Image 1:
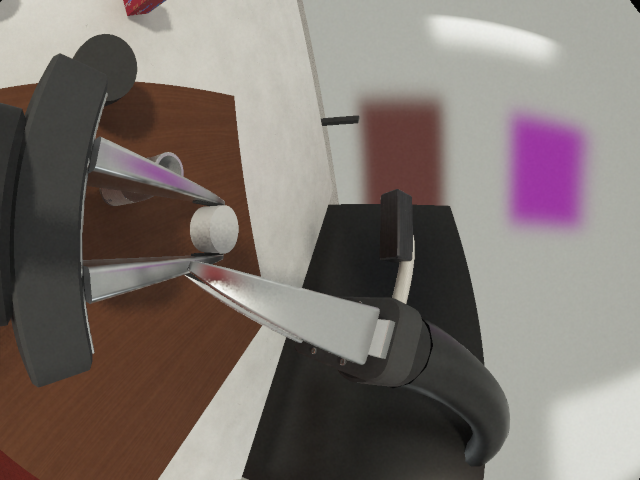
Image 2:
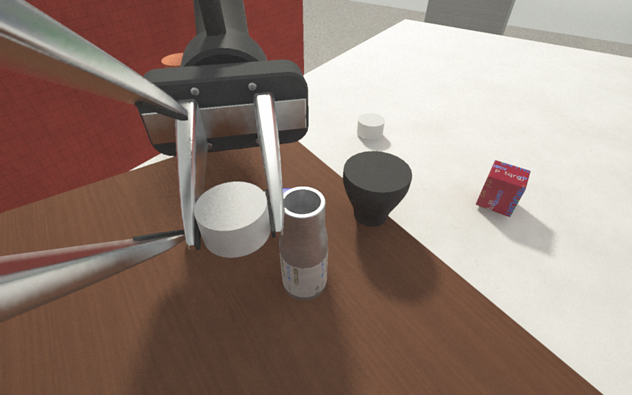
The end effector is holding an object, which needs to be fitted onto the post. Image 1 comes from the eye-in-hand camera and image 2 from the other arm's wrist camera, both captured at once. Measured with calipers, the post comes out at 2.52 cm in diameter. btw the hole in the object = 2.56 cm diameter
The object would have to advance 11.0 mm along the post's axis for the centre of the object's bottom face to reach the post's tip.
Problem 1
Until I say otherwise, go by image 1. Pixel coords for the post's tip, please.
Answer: (169, 171)
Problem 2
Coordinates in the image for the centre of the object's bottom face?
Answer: (205, 229)
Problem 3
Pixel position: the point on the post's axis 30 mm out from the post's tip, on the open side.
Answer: (205, 164)
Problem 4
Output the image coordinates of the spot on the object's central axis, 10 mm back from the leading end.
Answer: (216, 229)
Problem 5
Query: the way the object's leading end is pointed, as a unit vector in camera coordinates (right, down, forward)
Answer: [-0.96, -0.03, 0.28]
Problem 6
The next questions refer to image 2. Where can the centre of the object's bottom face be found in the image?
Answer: (237, 231)
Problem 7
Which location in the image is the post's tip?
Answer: (302, 201)
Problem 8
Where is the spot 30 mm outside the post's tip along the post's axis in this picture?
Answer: (300, 155)
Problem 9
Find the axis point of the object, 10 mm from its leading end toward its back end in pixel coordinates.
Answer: (233, 215)
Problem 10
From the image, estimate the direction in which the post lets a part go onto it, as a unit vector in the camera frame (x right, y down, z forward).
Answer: [-0.01, 0.74, 0.67]
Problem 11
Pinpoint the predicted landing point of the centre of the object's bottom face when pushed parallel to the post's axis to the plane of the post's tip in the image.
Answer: (241, 247)
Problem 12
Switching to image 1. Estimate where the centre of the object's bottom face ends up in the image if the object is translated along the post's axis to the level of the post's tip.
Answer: (193, 229)
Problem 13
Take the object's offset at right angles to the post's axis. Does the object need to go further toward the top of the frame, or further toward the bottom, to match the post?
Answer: Further toward the top
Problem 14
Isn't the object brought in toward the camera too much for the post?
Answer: No
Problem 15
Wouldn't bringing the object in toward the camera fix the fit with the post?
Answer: Yes
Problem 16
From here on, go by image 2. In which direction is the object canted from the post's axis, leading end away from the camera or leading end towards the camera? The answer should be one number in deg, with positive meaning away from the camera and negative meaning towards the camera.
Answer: -0.1
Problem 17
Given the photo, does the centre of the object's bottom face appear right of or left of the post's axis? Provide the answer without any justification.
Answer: left
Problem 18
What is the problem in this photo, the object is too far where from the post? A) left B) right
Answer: A
